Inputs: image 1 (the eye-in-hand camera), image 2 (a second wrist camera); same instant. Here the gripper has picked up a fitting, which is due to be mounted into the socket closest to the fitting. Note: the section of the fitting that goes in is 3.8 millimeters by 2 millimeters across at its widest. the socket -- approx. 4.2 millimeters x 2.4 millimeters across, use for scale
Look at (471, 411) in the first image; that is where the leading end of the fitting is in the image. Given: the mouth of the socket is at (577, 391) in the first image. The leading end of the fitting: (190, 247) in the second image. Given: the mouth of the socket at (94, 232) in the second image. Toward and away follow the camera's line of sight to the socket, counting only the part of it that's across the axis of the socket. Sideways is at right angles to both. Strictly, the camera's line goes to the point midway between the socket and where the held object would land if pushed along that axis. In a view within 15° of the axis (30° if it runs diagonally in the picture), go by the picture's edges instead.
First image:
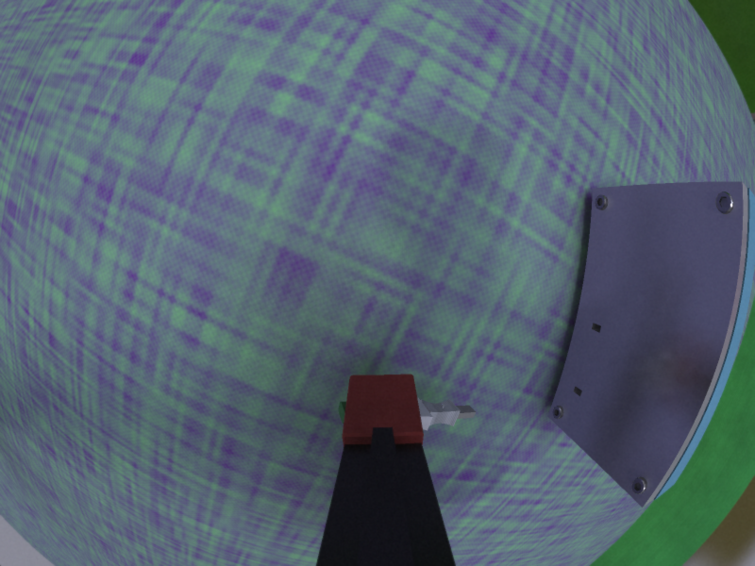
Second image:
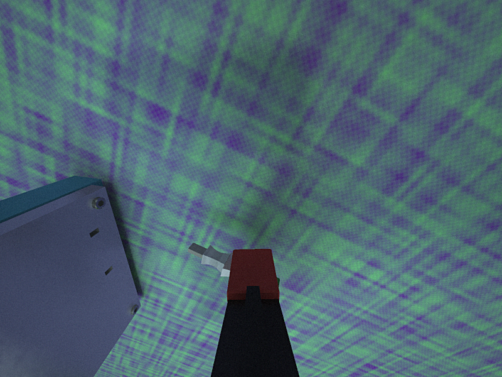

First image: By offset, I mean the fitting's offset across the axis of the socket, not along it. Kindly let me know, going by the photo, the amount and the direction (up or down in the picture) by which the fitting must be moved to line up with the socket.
Up, 1.2 mm
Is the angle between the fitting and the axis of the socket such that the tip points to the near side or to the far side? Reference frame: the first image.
far side
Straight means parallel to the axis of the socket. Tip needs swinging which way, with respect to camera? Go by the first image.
Toward the camera.
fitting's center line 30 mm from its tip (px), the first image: (377, 413)
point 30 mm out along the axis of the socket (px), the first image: (512, 402)
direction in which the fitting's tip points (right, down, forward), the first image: [0.92, 0.19, 0.33]
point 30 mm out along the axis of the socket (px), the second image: (158, 242)
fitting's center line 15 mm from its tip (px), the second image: (222, 261)
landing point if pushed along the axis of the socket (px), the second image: (92, 231)
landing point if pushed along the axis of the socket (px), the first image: (577, 394)
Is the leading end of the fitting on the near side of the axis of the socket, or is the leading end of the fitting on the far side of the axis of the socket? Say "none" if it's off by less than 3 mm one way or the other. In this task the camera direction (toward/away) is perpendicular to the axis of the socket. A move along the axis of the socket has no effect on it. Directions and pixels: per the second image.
none
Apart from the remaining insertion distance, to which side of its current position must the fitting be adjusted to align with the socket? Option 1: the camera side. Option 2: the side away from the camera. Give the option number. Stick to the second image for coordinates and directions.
2
